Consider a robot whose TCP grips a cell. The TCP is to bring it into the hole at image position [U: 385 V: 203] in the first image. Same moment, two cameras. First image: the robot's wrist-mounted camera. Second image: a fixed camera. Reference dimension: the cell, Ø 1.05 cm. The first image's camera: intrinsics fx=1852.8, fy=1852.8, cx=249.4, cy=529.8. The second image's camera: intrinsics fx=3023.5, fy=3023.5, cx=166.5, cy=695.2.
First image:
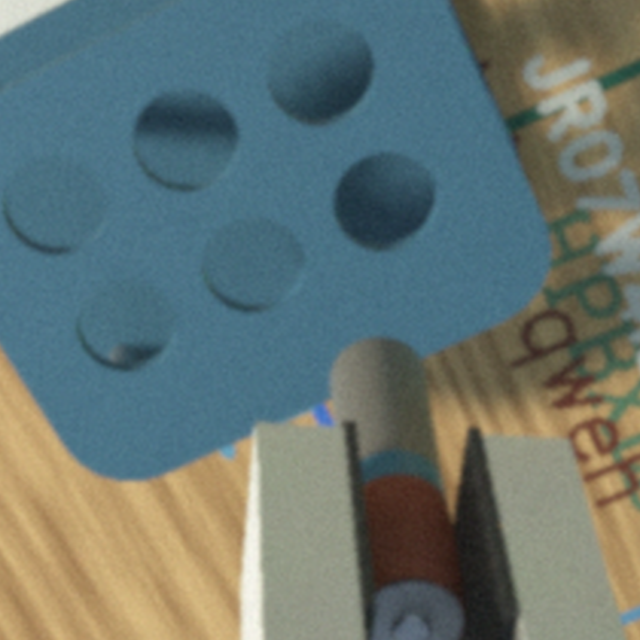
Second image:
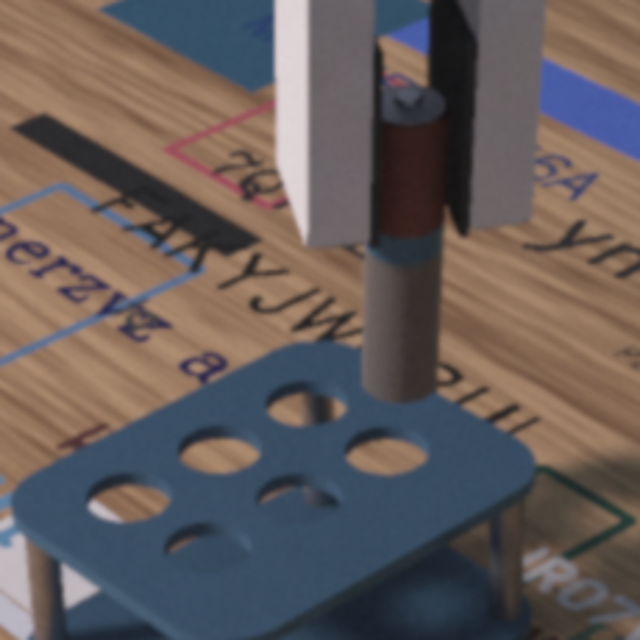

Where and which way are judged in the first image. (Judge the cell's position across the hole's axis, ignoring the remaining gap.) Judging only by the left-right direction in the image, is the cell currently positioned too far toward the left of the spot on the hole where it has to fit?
Yes
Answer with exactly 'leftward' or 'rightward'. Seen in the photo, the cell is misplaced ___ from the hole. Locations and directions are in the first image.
leftward
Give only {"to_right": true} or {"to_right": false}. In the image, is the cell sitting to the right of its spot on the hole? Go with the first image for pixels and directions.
{"to_right": false}
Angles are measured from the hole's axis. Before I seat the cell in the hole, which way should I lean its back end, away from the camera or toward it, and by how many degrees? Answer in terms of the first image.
Toward the camera, by 4 degrees.
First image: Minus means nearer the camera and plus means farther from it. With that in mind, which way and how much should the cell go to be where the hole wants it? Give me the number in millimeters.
-12.0 mm
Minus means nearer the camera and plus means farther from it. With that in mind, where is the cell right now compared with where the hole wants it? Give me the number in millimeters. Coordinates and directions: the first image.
+12.0 mm
